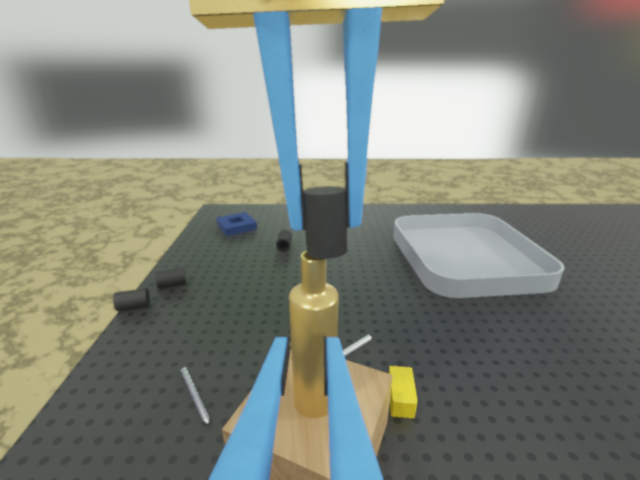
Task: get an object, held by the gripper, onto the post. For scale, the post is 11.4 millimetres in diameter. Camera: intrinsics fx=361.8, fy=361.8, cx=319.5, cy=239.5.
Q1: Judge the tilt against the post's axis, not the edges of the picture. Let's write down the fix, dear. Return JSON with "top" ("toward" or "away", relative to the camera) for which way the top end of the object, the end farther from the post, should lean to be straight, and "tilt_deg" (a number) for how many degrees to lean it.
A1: {"top": "toward", "tilt_deg": 7}
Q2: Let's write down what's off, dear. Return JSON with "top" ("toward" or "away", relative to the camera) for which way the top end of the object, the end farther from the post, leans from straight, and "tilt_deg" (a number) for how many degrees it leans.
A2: {"top": "away", "tilt_deg": 7}
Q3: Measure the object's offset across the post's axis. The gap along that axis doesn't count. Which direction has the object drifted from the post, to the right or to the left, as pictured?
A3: It has drifted to the right.
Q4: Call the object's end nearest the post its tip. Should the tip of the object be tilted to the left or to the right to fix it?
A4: The tip should be tilted to the left.
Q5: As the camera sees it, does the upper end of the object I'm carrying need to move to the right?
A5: Yes
